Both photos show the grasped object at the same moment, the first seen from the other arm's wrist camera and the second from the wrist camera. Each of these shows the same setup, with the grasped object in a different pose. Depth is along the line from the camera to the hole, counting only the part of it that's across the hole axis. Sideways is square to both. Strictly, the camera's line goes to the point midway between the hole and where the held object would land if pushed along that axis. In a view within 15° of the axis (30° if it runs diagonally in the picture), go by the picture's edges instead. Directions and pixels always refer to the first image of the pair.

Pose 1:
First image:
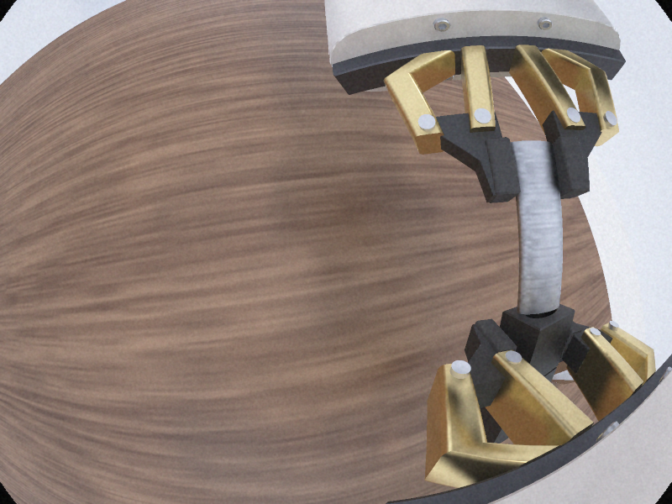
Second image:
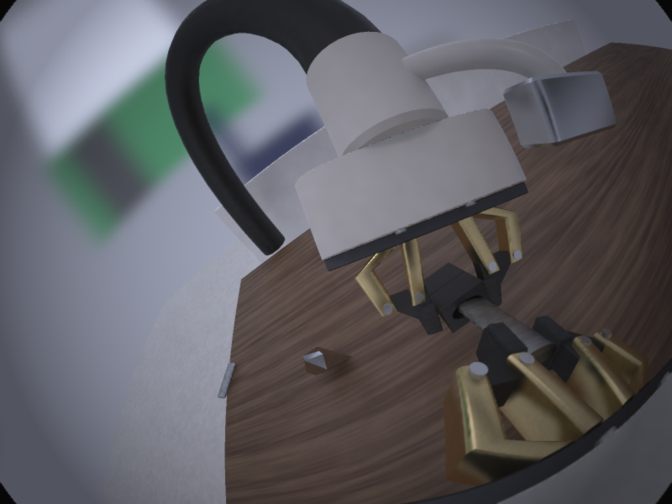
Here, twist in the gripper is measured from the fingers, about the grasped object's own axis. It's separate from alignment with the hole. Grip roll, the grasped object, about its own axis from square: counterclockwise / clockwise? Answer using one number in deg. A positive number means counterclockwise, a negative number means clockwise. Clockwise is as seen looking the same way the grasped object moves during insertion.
9
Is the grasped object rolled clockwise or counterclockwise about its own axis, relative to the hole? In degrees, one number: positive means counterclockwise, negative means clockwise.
-27
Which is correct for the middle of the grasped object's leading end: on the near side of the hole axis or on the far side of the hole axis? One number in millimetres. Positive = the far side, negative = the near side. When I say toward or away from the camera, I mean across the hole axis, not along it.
-2
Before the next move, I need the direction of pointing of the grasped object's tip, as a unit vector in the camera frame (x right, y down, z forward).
[0.13, 0.98, 0.12]

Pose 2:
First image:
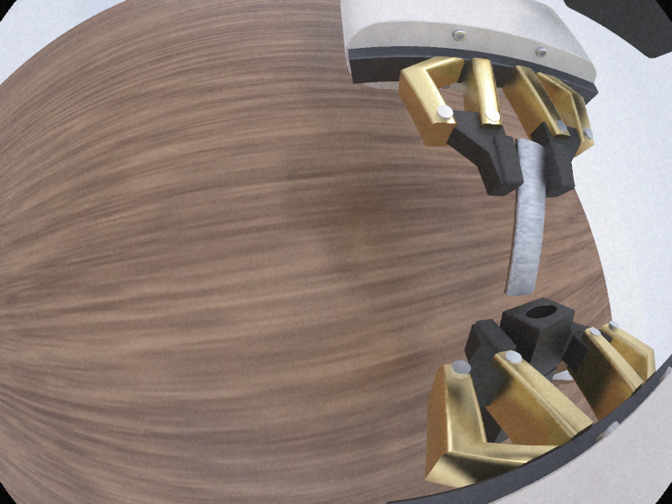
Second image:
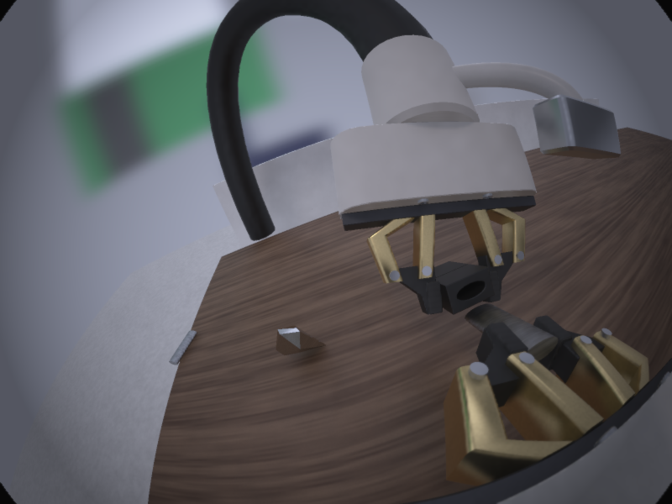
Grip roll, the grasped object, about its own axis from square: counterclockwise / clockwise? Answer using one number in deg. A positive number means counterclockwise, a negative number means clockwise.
20
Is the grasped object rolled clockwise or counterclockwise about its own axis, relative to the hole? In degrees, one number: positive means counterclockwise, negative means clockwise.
-1
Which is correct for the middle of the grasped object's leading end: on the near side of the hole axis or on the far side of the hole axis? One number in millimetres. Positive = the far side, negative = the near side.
5
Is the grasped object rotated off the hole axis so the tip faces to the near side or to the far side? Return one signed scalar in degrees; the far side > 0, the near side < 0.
-3
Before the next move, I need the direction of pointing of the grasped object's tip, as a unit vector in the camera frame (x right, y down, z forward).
[-0.03, 0.98, 0.18]

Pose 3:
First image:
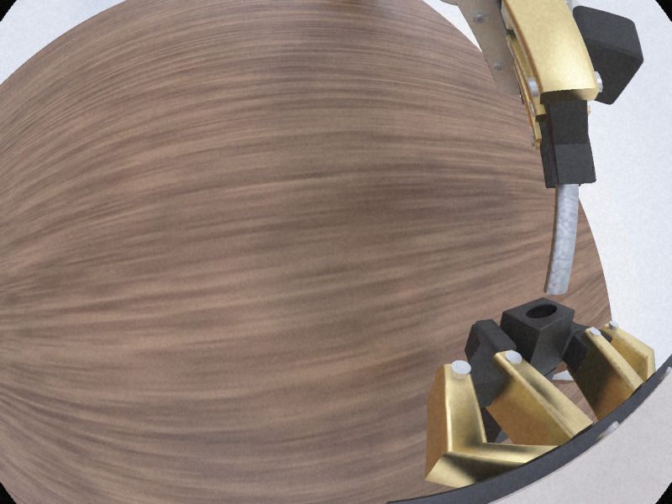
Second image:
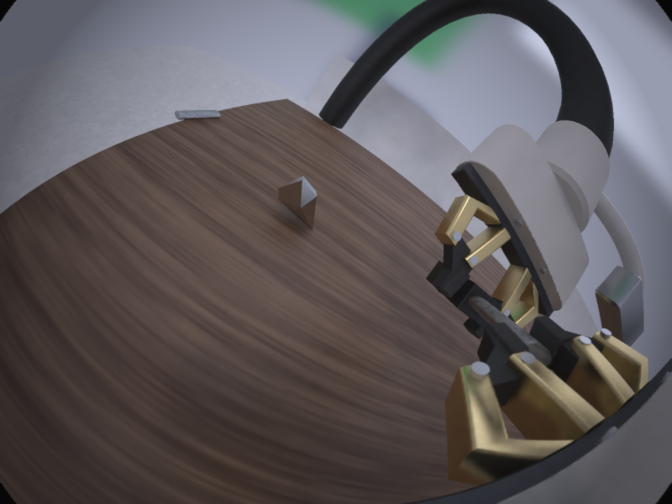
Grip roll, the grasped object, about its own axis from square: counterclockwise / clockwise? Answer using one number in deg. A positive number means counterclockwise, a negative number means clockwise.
-29
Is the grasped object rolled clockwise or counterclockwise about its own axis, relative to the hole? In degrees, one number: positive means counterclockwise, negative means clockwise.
6
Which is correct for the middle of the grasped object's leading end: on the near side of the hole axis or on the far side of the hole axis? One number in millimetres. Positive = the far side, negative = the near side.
5
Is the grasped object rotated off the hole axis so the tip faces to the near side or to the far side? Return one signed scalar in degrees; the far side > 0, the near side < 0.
-5
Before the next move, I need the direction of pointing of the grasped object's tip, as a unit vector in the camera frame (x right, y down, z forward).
[-0.06, 0.99, 0.15]

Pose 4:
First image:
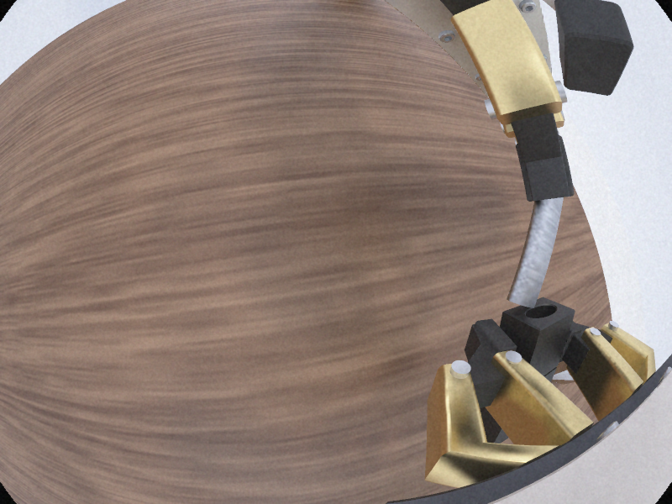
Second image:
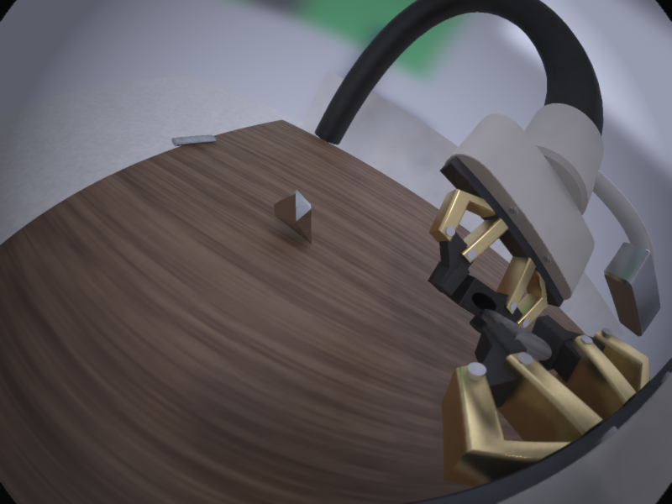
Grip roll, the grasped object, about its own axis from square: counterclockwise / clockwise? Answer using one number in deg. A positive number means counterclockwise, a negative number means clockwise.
-27
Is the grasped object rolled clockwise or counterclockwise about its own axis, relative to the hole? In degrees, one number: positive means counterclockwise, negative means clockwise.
4
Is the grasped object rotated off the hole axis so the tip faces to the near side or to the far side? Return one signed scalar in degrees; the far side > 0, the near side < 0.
-16
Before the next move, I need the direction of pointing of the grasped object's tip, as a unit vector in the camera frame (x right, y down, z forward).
[-0.29, 0.95, 0.13]

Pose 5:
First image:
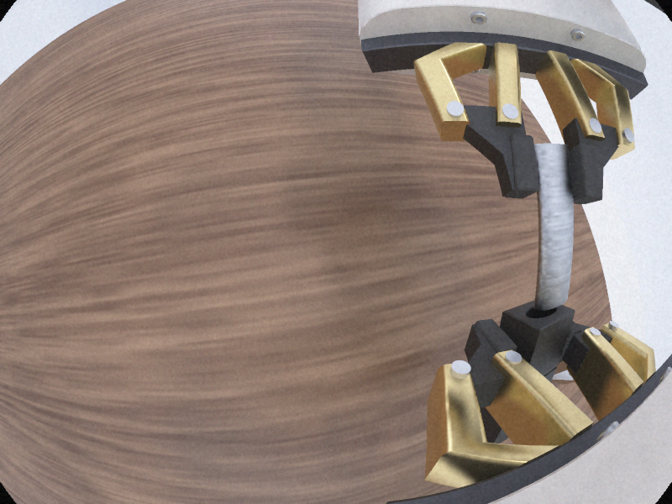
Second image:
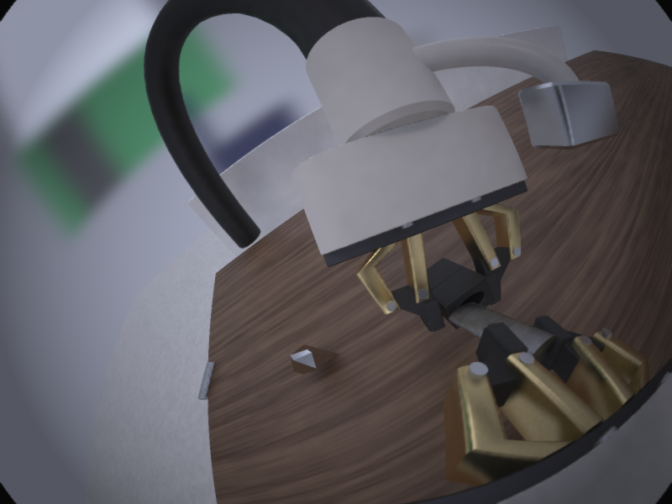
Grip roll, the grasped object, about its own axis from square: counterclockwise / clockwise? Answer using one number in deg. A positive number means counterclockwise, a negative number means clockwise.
22
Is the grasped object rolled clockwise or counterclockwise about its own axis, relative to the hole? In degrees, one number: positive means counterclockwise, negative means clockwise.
-13
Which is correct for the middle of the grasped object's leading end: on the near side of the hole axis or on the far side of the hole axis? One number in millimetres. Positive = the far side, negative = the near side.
5
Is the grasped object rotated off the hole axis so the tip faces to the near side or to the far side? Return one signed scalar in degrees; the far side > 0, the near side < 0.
8
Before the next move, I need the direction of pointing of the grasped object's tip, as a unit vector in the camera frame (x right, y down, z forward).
[0.18, 0.96, 0.22]
